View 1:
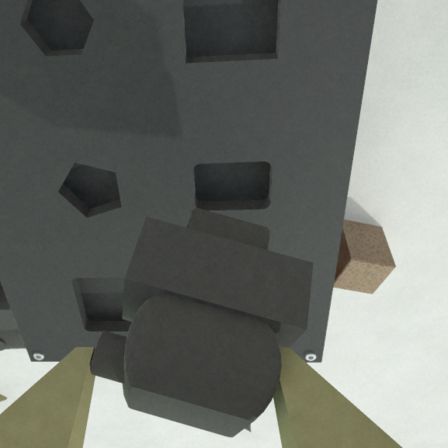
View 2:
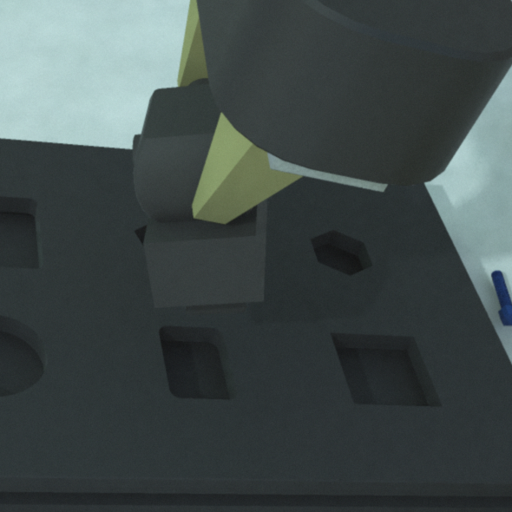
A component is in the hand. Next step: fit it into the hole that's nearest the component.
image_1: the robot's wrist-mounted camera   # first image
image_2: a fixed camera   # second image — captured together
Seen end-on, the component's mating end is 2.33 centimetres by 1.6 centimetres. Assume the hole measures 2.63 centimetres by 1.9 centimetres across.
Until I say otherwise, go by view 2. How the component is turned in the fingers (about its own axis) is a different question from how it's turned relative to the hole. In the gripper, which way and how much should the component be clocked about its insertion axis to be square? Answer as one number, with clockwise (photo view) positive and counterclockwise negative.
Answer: -7.5°
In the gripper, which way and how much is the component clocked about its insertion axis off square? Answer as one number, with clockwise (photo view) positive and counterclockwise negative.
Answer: 7.5°
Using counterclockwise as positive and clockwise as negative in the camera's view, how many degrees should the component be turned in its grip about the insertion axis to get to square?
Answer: +7.5°
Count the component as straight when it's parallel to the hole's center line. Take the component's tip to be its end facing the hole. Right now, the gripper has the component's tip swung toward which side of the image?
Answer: Right
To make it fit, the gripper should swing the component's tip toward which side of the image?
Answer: Left
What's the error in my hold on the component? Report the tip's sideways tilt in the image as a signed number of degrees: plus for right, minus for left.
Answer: 21.9°
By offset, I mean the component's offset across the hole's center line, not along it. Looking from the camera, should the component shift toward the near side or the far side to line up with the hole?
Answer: Near side
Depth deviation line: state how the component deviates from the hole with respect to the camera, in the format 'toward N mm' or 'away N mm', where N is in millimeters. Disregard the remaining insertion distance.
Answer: away 2 mm
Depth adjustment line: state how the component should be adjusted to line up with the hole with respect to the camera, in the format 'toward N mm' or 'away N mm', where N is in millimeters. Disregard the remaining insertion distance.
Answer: toward 2 mm
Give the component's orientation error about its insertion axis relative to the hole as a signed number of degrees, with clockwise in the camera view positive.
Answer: 14.2°
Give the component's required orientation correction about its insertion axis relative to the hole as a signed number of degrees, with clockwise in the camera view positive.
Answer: -14.2°
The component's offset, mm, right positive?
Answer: -1 mm
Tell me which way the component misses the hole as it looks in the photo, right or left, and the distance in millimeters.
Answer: Left, 1 millimeter
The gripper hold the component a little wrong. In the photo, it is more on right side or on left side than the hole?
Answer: Left side
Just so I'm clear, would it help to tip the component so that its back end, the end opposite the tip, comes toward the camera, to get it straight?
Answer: Yes
